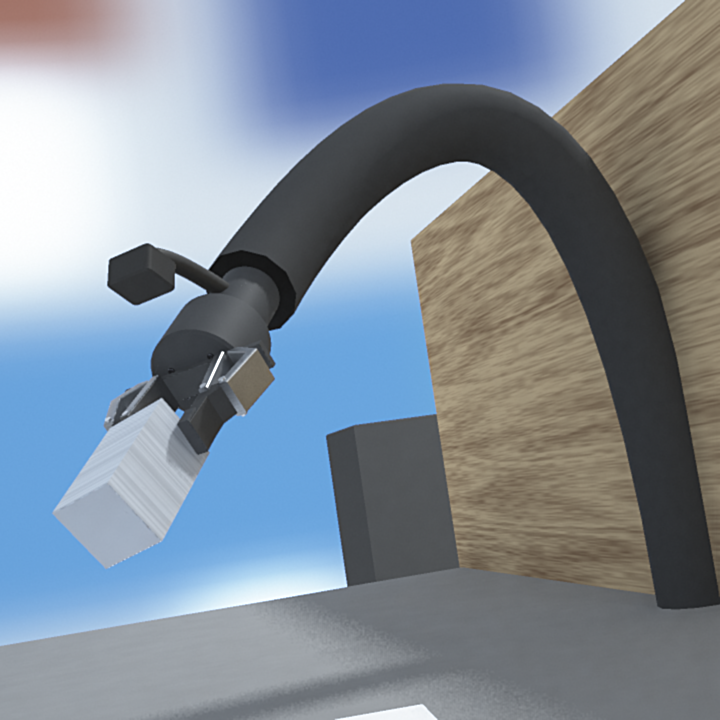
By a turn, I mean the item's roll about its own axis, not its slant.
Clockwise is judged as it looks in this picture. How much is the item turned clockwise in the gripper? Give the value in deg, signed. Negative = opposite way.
-9
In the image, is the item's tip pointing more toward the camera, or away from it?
Toward
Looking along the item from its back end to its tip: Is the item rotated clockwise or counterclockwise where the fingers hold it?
Clockwise
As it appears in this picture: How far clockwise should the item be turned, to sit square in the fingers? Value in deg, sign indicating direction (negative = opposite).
9
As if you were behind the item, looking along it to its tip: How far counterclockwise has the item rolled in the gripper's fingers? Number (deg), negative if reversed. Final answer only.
-9
